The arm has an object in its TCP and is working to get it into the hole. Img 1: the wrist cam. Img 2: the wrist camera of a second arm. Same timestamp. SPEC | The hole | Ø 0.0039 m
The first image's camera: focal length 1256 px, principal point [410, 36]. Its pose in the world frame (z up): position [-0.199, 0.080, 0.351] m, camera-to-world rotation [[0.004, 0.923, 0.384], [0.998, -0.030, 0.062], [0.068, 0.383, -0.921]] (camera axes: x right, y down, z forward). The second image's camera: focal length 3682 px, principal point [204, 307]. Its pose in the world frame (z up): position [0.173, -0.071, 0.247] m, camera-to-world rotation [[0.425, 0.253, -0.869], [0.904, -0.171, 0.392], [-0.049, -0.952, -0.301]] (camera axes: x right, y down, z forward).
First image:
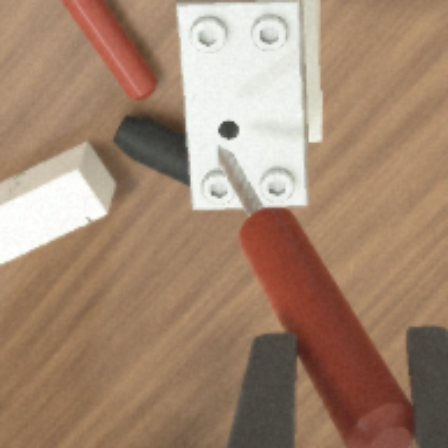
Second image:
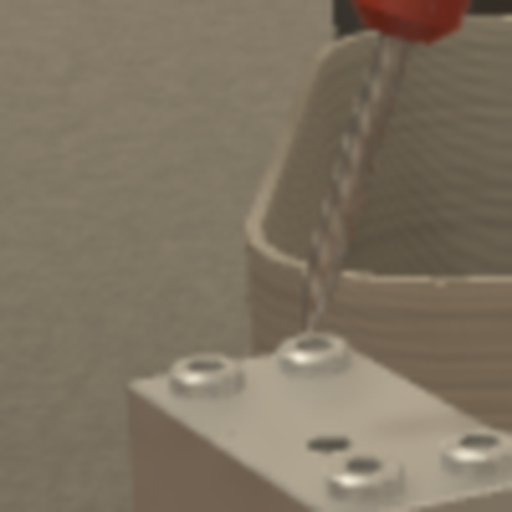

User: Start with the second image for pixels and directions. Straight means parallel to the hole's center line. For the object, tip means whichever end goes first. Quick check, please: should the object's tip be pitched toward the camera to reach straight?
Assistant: No

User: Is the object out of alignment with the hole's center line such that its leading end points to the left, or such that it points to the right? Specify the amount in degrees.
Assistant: 19 degrees left

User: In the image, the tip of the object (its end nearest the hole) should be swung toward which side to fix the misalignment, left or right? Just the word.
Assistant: right

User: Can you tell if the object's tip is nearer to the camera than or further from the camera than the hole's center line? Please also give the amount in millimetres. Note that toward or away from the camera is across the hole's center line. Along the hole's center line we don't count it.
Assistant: 1 mm further
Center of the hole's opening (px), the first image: [228, 130]
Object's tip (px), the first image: [218, 145]
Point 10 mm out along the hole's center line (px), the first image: [225, 155]
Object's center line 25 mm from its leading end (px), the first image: [261, 220]
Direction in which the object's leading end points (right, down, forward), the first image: [-0.40, -0.41, 0.82]
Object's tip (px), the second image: [303, 334]
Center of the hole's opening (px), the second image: [329, 444]
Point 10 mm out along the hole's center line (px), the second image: [324, 333]
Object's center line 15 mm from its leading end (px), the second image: [355, 168]
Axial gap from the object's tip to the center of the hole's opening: 10 mm
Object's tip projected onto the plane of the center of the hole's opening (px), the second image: [308, 440]
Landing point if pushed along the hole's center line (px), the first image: [222, 121]
